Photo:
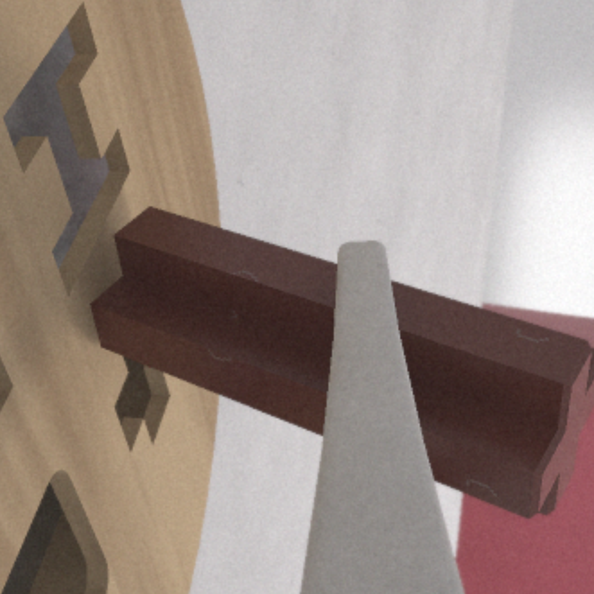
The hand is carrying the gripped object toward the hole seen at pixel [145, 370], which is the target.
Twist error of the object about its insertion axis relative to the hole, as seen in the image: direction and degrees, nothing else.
clockwise 5°
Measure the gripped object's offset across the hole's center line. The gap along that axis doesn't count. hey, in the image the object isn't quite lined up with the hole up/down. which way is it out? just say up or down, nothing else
up
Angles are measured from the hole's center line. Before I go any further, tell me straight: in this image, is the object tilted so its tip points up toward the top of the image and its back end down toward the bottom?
Yes
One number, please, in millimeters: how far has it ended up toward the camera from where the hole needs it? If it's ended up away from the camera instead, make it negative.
+13.5 mm
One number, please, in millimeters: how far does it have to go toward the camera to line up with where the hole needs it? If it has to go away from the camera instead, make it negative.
-13.5 mm
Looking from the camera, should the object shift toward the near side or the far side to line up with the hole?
Far side
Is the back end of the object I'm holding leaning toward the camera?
Yes.
